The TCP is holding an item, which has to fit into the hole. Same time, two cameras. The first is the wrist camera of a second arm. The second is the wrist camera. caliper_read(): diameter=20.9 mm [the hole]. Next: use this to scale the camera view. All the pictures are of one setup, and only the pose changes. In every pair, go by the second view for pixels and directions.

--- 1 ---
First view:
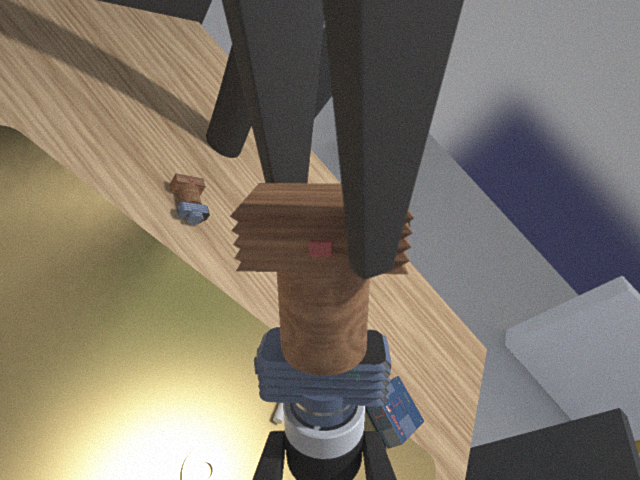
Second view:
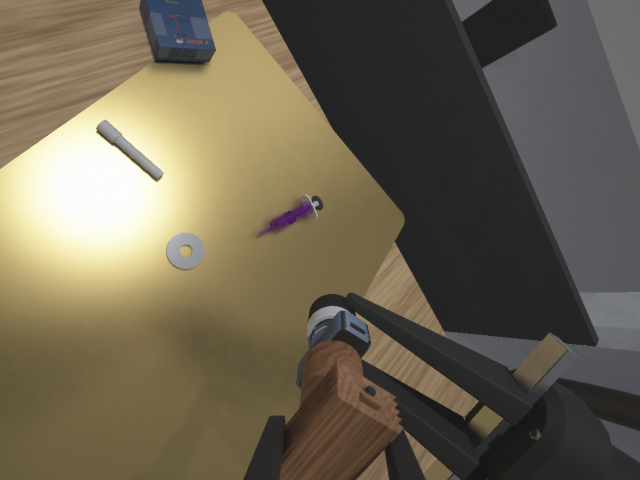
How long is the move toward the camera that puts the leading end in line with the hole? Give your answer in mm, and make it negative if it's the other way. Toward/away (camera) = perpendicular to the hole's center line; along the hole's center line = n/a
0.0

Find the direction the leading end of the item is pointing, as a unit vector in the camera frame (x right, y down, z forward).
[0.03, -0.27, 0.96]

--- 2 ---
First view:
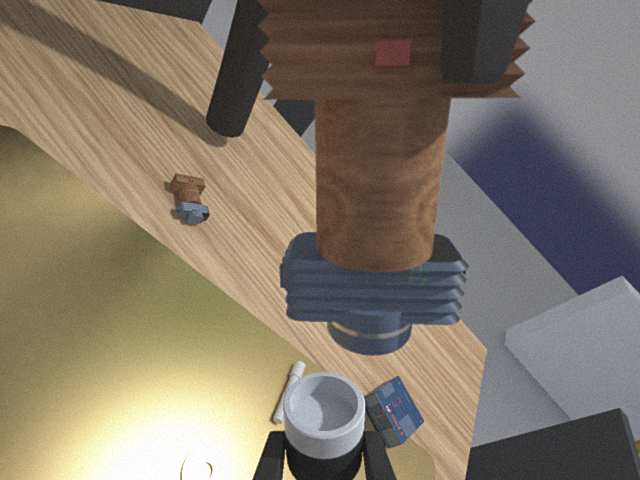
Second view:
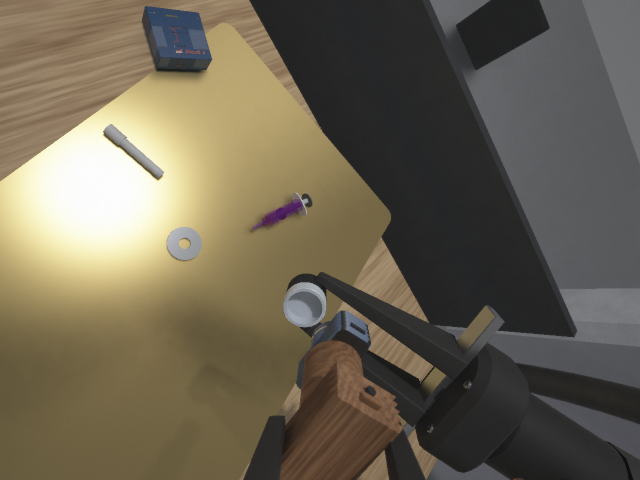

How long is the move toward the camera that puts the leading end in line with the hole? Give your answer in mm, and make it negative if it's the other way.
-3.6

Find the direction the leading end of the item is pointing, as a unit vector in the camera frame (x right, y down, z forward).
[0.03, -0.27, 0.96]

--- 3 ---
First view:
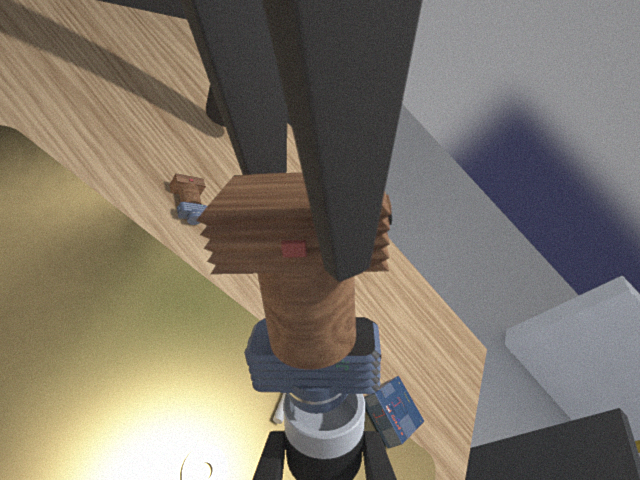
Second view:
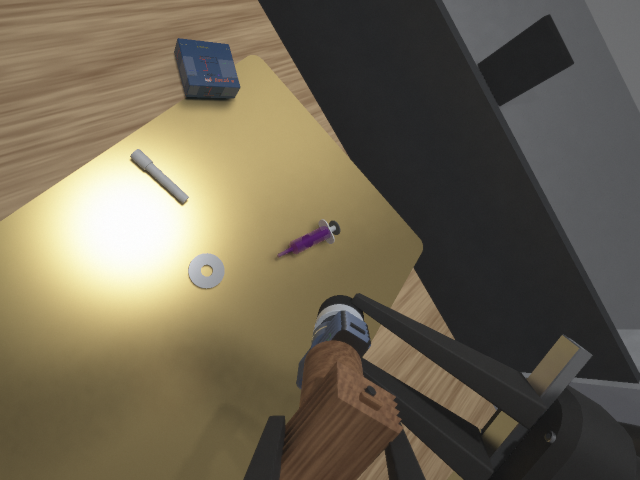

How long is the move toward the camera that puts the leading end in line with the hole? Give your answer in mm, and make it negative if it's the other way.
0.6

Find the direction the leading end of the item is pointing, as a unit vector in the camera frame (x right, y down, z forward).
[0.03, -0.27, 0.96]

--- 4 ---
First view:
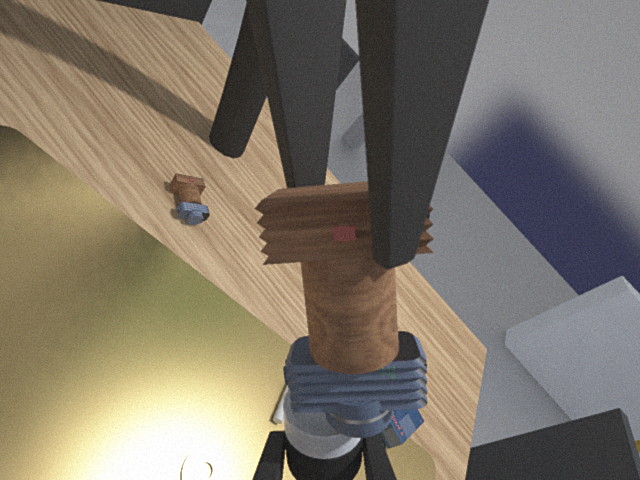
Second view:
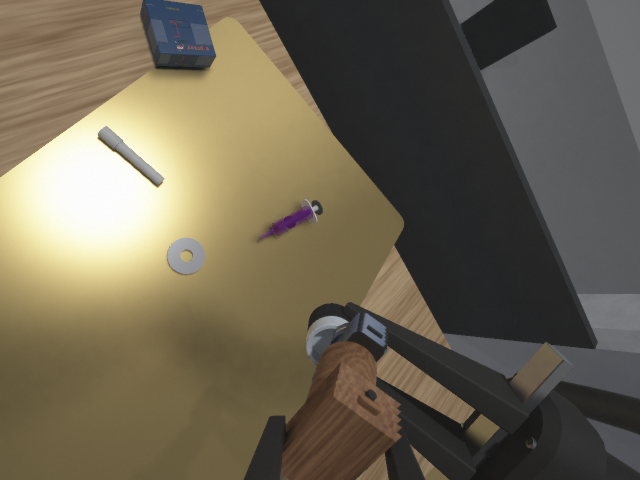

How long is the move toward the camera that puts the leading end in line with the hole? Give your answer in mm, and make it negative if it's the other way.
-4.9

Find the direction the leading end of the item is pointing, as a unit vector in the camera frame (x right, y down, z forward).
[0.20, -0.26, 0.94]

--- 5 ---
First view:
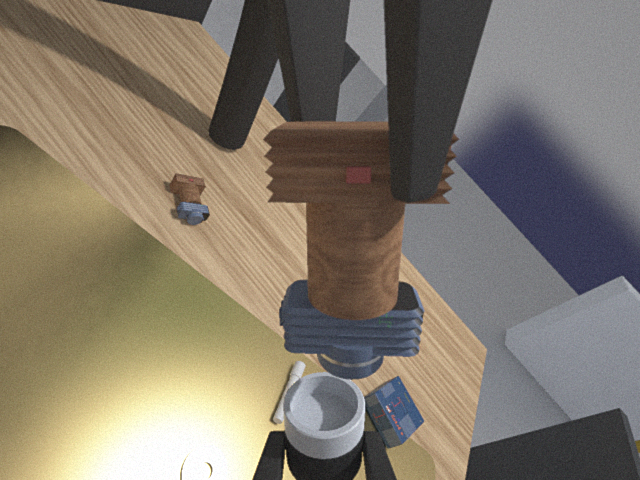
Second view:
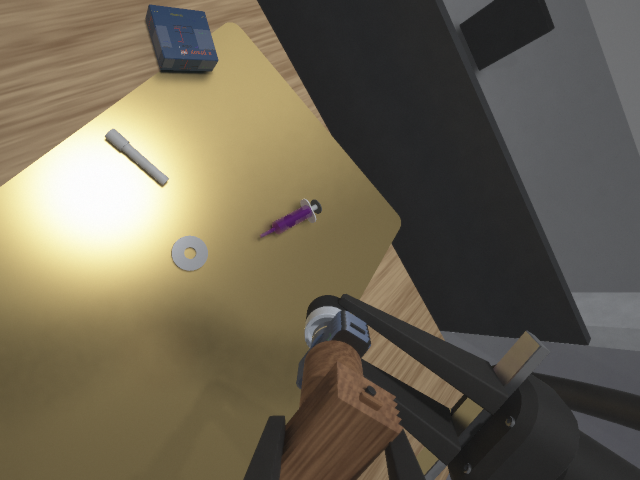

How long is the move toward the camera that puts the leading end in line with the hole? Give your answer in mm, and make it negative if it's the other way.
-7.7

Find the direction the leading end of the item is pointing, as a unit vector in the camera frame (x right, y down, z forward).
[0.03, -0.27, 0.96]
